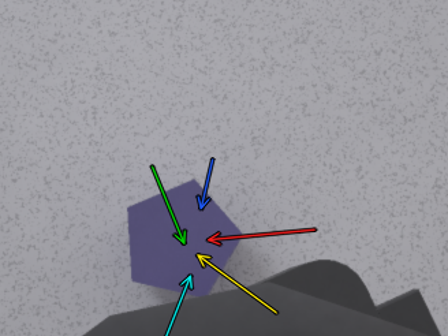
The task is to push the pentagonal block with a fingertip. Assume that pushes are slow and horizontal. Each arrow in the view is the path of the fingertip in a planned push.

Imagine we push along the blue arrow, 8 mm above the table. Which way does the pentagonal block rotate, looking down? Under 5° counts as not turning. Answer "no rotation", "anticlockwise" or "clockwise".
no rotation
